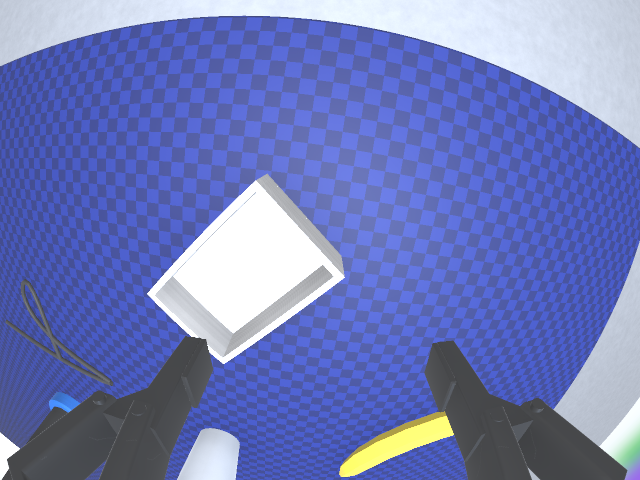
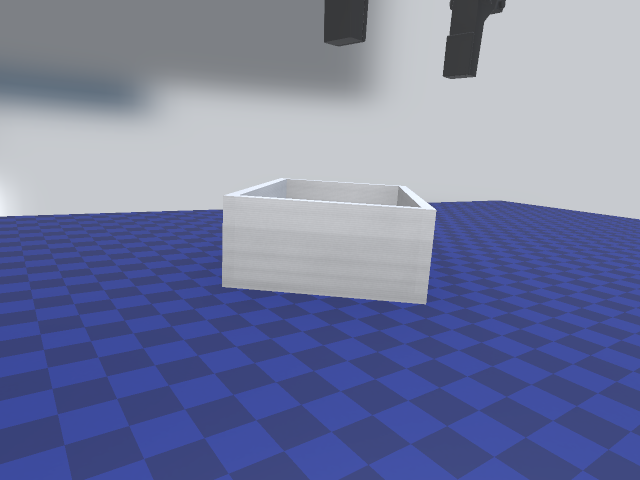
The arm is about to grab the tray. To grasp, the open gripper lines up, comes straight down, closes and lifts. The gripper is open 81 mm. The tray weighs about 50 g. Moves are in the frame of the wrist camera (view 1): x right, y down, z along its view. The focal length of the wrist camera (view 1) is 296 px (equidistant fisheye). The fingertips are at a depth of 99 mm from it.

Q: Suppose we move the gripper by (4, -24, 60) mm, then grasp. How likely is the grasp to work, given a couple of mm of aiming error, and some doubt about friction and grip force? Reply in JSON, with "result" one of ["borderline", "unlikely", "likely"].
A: {"result": "likely"}

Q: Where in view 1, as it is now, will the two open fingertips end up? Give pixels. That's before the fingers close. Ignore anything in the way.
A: (252, 274) and (399, 276)

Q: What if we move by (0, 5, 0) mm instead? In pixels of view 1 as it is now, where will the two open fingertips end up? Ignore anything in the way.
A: (211, 367) and (426, 370)

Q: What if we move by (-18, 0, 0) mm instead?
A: (167, 349) and (380, 361)

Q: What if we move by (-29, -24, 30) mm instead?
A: (175, 278) and (346, 285)

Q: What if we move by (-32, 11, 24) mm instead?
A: (169, 351) and (339, 364)

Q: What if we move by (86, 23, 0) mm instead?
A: (433, 403) and (572, 373)

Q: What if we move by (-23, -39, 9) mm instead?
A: (162, 249) and (365, 254)

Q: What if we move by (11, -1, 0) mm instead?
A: (239, 355) and (455, 353)

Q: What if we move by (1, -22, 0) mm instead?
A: (208, 297) and (435, 300)
